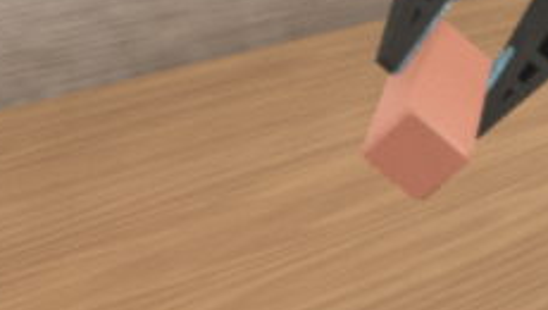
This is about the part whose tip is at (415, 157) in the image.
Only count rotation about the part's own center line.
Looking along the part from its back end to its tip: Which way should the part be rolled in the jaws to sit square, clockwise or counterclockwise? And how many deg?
Clockwise, 1 degree
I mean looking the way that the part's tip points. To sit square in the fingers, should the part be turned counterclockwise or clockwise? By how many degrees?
Clockwise, 1 degree
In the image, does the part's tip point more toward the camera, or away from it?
Toward
